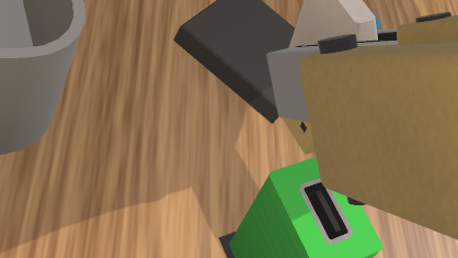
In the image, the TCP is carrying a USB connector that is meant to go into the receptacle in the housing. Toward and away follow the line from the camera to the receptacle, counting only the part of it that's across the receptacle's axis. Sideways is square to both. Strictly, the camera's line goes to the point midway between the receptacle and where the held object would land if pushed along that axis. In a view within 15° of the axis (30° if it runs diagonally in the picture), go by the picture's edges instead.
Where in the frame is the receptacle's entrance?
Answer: (325, 210)

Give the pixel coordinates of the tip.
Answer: (300, 131)

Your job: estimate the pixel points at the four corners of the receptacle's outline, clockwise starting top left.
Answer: (303, 188), (322, 181), (349, 232), (329, 240)

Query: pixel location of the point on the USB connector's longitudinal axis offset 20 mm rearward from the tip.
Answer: (324, 69)

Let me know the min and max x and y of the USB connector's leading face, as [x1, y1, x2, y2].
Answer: [278, 108, 322, 155]

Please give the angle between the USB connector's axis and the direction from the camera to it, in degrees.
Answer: 40

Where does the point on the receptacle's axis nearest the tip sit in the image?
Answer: (333, 200)

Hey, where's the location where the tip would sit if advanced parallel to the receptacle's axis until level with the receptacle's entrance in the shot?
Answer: (293, 142)

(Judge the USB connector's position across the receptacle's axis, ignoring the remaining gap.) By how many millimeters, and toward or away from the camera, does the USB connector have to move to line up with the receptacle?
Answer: 9.5 mm toward the camera.

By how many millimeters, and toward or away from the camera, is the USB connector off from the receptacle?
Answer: 9.5 mm away from the camera.

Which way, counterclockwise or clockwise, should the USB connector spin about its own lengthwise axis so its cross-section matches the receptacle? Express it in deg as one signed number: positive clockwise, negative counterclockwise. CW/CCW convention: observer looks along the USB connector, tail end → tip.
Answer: 0

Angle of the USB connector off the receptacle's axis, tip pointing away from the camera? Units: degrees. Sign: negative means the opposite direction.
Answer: -4

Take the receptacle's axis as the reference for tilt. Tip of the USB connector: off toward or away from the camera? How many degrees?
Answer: Toward, 4°

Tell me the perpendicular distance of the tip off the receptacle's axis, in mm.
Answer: 16.9
